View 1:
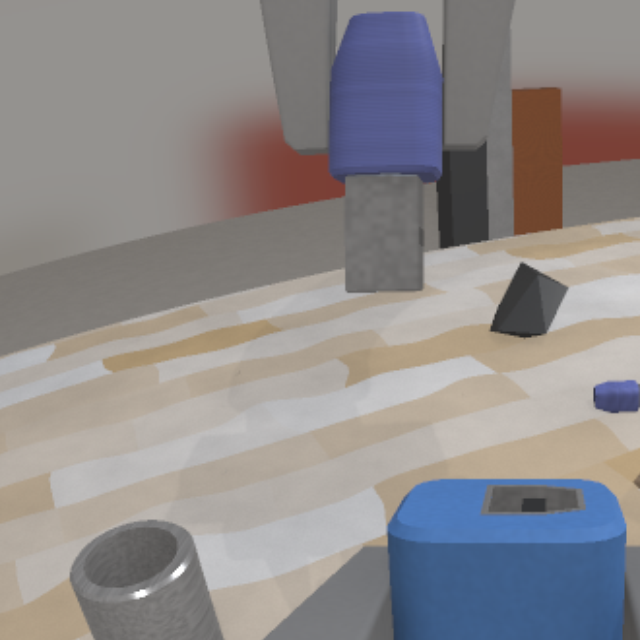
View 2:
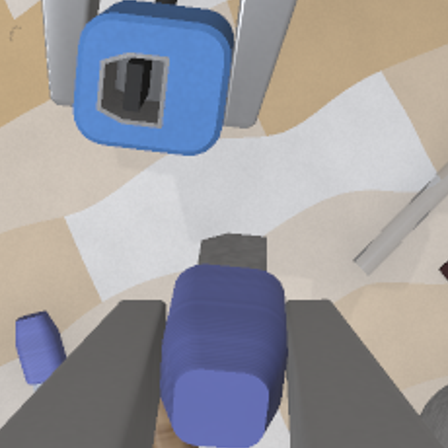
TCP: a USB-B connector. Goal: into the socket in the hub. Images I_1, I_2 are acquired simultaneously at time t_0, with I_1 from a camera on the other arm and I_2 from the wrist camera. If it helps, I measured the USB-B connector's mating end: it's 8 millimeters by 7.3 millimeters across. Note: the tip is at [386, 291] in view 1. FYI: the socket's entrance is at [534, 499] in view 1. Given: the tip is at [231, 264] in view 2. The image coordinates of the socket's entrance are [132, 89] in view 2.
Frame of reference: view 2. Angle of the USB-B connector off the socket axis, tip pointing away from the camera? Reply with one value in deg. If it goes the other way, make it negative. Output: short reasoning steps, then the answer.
If it were straight, the USB-B connector would be seen about 25° from end-on
It's seen about 25° from end-on
Its back end leans 25 - 25 = 0°
So: 0

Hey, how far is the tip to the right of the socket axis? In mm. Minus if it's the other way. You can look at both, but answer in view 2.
17.5

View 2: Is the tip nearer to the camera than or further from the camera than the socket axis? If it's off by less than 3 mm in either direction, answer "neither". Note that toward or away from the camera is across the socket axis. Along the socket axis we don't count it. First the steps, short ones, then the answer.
View 2: tip at [231, 264], socket at [132, 89]
View 1: tip at [386, 291], socket at [534, 499]
Let g be the gap along the axis, d the offset away from view 2's camera, and s the offset to the right in view 2
s ≈ 17.5 mm
In view 2 it looks 10.6 mm out along the axis: 0.26 g + 0.92 d - 0.3 s = 10.6
In view 1 it looks 21.7 mm out along the axis: 0.96 g + 0.27 d + 0.04 s = 21.7
Solving: g = 18.5 mm, d = 12.0 mm
So: Further
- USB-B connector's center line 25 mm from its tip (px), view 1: [388, 60]
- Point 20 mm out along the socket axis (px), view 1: [533, 273]
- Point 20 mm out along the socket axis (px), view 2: [105, 129]
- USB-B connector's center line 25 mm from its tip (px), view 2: [222, 383]
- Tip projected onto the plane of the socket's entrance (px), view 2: [234, 208]
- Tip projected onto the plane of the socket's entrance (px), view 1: [391, 462]
